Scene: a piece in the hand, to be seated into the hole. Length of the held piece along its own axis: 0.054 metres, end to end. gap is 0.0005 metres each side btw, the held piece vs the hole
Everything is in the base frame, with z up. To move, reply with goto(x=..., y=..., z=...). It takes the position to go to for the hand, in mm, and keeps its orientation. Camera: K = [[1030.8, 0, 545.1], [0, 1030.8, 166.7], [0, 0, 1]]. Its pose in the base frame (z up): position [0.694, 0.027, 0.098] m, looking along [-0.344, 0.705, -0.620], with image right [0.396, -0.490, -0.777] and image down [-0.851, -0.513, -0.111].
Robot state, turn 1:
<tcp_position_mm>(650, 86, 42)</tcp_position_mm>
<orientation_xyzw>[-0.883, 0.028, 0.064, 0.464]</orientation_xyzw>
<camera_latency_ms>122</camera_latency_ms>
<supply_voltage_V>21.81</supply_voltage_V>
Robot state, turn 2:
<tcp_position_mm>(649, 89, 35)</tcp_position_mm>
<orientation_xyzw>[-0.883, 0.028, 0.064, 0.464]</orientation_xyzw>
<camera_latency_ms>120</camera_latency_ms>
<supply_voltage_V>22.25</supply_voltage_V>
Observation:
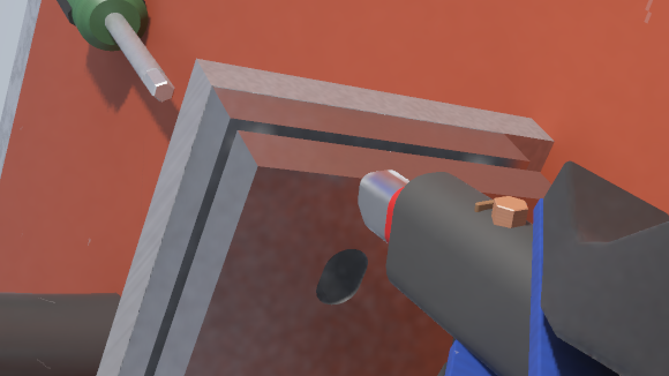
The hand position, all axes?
(649, 89, 35)
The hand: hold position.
goto(x=649, y=89, z=35)
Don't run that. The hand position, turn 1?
(650, 86, 42)
